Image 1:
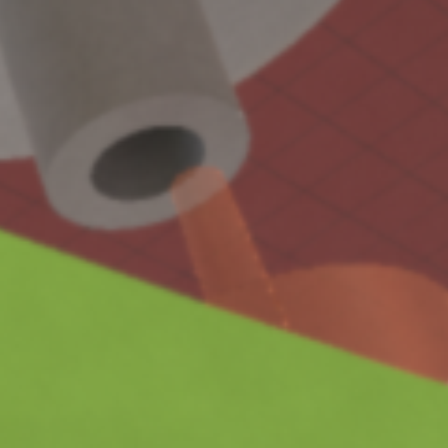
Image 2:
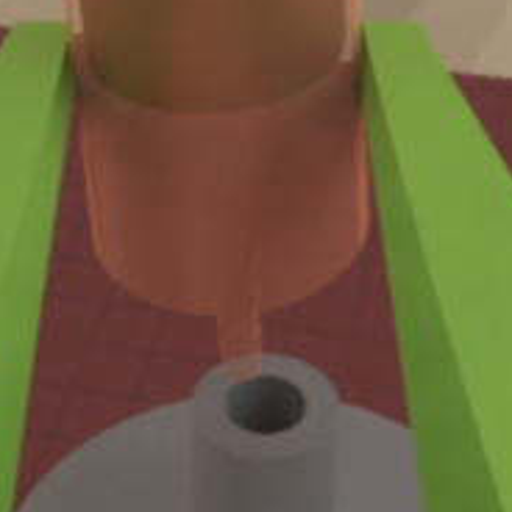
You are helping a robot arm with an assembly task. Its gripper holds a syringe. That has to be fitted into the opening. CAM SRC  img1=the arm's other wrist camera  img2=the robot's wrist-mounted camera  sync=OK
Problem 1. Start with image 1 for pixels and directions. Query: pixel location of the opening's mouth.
[148, 164]

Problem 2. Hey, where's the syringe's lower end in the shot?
[197, 184]

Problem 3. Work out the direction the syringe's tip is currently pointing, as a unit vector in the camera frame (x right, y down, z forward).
[-0.30, -0.84, 0.46]

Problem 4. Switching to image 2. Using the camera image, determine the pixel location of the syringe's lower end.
[242, 368]

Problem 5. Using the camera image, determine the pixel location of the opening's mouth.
[265, 404]

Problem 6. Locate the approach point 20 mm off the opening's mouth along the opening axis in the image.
[267, 199]

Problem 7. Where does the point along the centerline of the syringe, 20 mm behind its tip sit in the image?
[226, 172]

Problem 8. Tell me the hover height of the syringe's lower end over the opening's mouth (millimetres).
2.6

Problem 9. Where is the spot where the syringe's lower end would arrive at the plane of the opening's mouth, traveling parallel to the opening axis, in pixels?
[242, 393]

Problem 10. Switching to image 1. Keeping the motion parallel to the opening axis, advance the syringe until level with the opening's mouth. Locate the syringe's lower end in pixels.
[183, 148]

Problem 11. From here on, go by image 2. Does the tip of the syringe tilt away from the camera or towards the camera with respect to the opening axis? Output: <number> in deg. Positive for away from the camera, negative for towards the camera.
4

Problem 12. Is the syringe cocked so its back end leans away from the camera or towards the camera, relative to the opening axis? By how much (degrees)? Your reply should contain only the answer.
4° towards

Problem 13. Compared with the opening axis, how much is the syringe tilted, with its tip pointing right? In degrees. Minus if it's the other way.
4

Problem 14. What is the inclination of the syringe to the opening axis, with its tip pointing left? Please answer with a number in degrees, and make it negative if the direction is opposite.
-4

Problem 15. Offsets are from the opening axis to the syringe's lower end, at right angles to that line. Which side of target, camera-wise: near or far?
Far.

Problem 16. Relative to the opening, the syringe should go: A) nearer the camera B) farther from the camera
A

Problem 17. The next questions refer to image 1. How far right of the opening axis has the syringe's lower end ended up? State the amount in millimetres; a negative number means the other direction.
2.2

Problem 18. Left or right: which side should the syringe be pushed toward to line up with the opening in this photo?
left

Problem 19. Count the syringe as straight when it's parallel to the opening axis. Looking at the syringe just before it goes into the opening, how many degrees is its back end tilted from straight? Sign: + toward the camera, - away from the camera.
+5°

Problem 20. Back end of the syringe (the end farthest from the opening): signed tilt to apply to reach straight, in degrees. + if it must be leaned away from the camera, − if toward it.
5°
